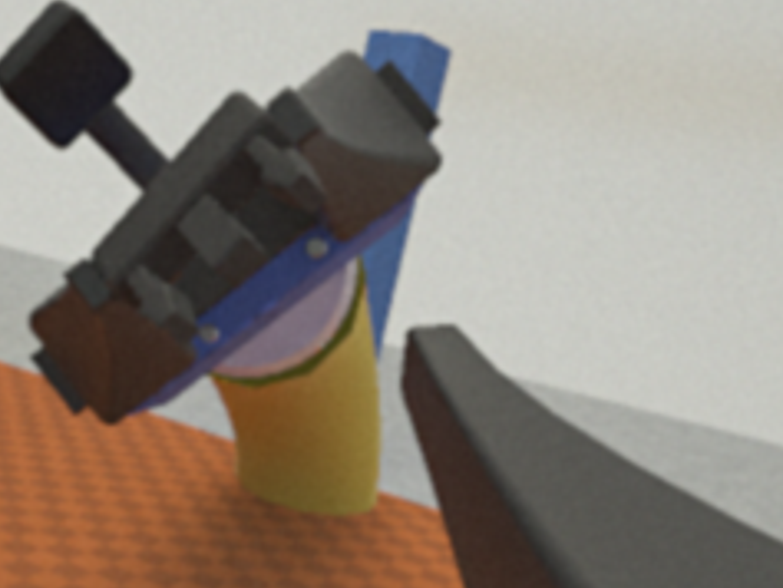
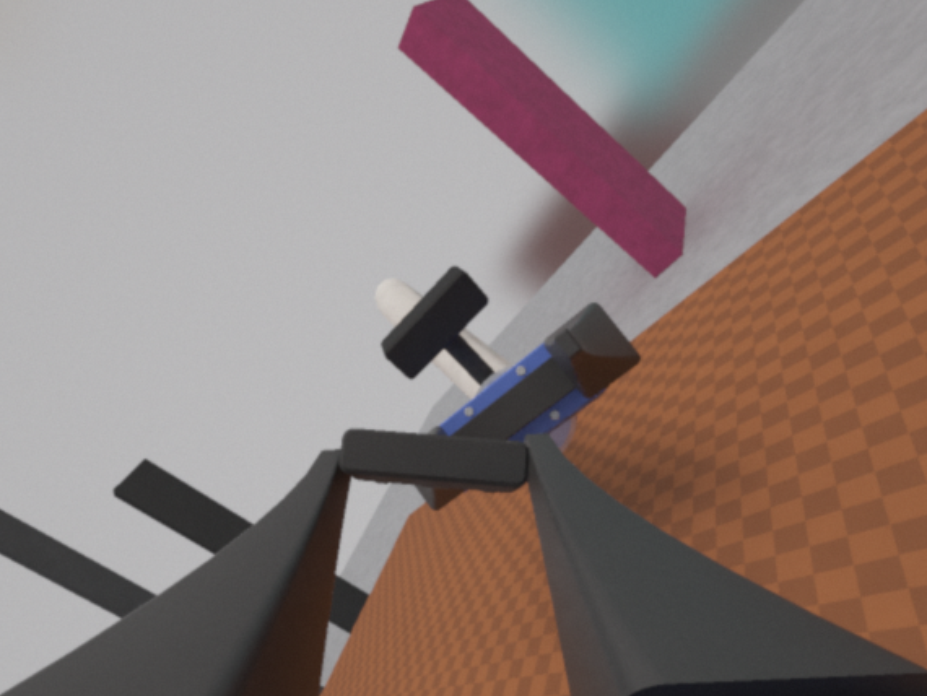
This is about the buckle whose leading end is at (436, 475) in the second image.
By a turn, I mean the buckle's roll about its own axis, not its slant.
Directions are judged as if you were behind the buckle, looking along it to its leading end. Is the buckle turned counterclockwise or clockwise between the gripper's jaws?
clockwise
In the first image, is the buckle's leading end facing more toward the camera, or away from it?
toward
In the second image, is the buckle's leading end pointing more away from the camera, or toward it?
away
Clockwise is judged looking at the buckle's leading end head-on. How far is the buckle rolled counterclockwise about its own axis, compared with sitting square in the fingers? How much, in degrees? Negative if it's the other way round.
+8.6
